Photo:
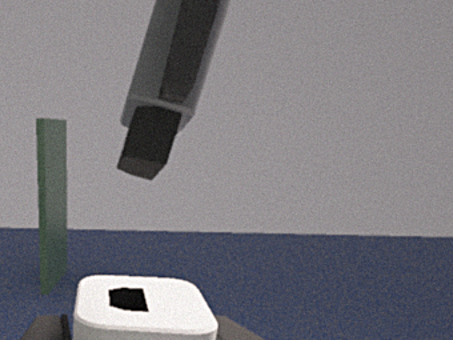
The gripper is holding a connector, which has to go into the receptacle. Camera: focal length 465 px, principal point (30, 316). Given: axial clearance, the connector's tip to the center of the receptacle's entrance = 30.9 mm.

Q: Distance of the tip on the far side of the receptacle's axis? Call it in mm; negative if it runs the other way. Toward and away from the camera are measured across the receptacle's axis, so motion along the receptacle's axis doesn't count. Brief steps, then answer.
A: Tip at (138, 168), receptacle at (127, 298)
Gap along the axis ≈ 30.9 mm
Pushed straight in, it lands at (126, 301)
Its miss has a component of 3.5 px to the near side
Scale that way ≈ 1.36 px/mm
Offset = 3.5 / 1.36 = 2.6 mm
Answer: -2.6
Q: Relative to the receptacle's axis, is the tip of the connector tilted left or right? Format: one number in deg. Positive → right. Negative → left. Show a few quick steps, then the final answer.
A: Tip at (138, 168)
10 mm back along its center line: (152, 122)
If it were straight, that would be at (142, 118)
The difference has a component of 10.4 px right
At about 4.83 px/mm, that's 10.4 / 4.83 = 2.2 mm
Its back end leans asin(2.2 / 10) = 13° that way, so its tip points left
Answer: -13
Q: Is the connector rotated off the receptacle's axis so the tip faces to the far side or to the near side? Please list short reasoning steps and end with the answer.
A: If it were straight, the connector would be seen about 86° from end-on
It's seen about 102° from end-on
Its back end leans 102 - 86 = 16° to the far side, so its tip points to the near side
Answer: near side
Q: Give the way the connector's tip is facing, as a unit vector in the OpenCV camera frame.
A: [-0.28, 0.95, 0.14]
